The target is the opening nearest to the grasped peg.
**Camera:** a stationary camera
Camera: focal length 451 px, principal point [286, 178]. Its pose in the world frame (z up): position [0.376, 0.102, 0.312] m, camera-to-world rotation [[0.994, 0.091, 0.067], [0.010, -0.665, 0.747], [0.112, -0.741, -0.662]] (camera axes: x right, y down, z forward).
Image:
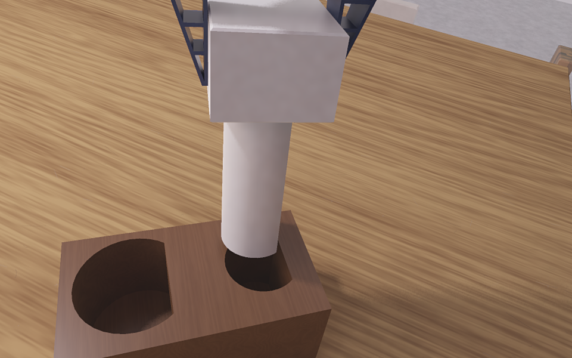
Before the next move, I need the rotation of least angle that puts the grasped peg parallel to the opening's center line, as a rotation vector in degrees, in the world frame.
[6, 1, 0]

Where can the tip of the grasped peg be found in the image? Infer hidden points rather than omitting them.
[253, 235]

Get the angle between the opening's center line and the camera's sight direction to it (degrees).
38.1 degrees

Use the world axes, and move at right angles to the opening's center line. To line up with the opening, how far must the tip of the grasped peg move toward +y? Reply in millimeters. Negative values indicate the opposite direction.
-14

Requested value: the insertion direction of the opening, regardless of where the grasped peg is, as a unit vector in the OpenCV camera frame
[-0.11, 0.74, 0.66]

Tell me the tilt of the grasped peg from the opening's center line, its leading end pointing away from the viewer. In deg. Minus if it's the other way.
-6.0

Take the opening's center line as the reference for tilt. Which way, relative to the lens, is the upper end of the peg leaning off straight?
Away from the lens

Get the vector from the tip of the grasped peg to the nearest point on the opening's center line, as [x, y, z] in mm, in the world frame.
[6.3, -13.8, 0.0]

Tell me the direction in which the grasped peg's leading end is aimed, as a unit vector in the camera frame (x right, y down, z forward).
[-0.10, 0.81, 0.58]

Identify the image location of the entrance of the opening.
[262, 259]

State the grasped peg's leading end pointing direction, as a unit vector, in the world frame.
[0.01, -0.11, -0.99]

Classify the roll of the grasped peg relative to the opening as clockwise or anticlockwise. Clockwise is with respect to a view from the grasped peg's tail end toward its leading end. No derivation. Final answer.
Clockwise

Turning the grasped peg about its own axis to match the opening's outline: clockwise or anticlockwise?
Anticlockwise

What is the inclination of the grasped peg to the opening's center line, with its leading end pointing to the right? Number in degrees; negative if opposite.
0.9

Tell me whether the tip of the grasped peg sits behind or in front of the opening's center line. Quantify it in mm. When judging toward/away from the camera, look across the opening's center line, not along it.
Behind, 14 mm

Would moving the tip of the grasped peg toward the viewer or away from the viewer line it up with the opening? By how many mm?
Toward, 14 mm

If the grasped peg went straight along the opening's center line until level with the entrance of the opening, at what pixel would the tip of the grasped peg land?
[253, 241]
